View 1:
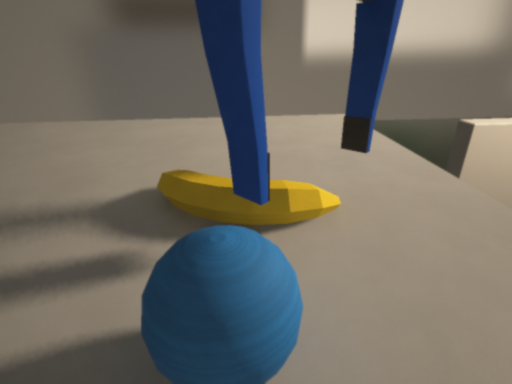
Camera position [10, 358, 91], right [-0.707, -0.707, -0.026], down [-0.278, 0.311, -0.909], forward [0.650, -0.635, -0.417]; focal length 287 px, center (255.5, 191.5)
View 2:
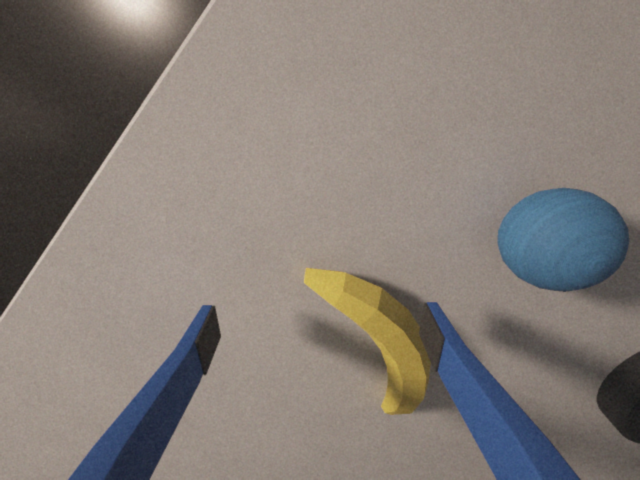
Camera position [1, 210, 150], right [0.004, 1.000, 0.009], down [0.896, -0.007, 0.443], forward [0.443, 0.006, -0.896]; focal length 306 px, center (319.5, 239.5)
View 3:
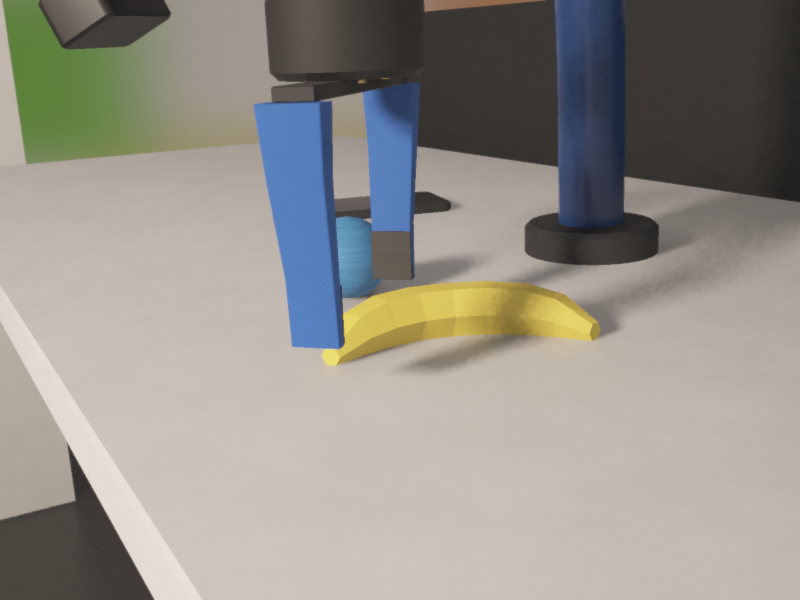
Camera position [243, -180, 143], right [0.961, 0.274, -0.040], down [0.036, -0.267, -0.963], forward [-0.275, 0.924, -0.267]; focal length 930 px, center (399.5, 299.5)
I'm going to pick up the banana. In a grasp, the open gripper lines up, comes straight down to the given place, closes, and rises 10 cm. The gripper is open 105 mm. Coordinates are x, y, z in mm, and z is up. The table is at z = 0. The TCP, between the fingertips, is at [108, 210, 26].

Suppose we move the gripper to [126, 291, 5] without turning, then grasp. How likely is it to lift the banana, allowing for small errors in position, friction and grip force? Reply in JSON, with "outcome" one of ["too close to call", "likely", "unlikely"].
{"outcome": "unlikely"}

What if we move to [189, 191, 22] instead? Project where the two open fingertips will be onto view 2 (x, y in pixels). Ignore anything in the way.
[208, 414] and [370, 412]

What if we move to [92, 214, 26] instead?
[221, 295] and [433, 293]

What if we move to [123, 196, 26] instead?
[195, 342] and [390, 340]

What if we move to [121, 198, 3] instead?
[211, 310] and [385, 308]
